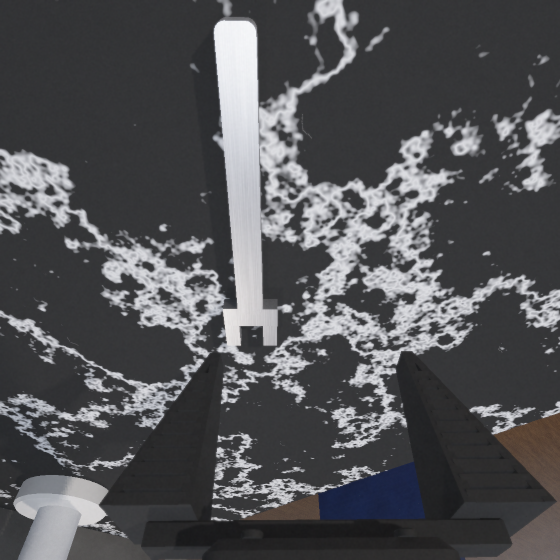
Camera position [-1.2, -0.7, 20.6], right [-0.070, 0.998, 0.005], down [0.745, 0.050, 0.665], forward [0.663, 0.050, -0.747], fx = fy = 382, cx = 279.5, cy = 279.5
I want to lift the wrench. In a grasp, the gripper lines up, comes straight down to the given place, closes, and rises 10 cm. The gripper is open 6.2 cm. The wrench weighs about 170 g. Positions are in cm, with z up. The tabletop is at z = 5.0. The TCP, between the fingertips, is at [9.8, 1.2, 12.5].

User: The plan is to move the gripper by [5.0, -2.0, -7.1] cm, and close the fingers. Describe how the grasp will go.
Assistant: It's held firmly, and lifts cleanly.

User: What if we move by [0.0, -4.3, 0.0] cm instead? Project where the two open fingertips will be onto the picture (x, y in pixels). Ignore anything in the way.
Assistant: [96, 356] and [275, 355]
